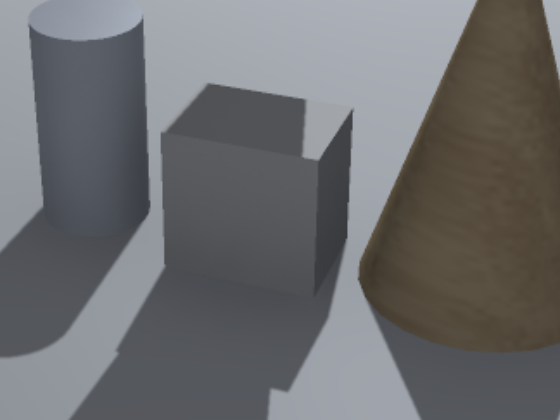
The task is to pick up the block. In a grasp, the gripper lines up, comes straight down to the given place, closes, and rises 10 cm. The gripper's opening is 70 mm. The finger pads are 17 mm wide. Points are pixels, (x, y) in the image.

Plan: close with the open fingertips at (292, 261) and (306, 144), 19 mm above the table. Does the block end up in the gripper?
Yes
